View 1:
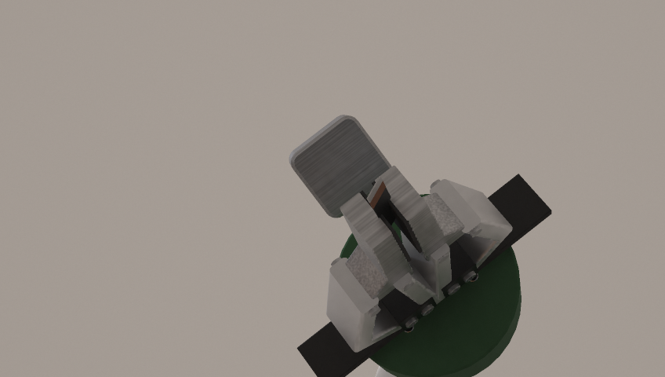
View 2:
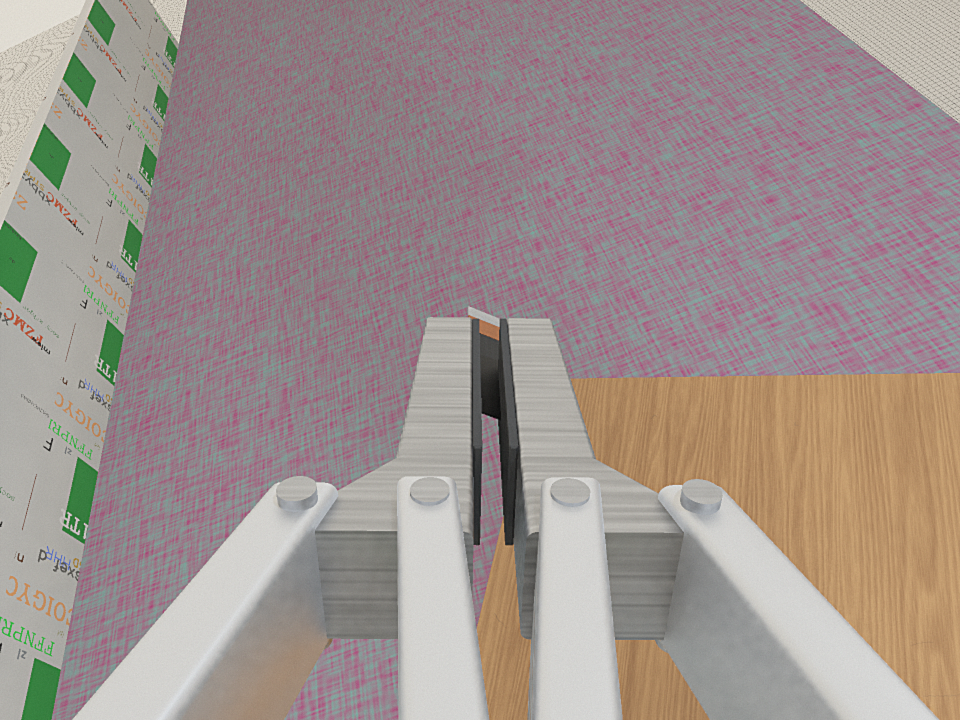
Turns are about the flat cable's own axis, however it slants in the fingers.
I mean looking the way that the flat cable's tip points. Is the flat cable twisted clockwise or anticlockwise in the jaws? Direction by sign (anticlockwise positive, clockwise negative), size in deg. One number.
-23.3
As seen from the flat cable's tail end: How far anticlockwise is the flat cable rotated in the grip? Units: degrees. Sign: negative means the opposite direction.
-23.3
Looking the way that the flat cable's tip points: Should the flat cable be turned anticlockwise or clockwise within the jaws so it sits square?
Anticlockwise
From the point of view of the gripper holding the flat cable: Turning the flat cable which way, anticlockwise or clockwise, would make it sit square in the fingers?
Anticlockwise
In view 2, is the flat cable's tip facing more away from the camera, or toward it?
Away
